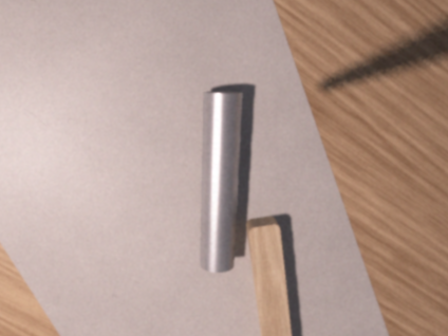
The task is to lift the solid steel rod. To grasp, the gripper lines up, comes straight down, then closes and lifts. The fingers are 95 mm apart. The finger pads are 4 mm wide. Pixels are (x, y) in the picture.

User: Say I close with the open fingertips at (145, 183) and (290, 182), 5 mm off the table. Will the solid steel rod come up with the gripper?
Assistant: Yes.
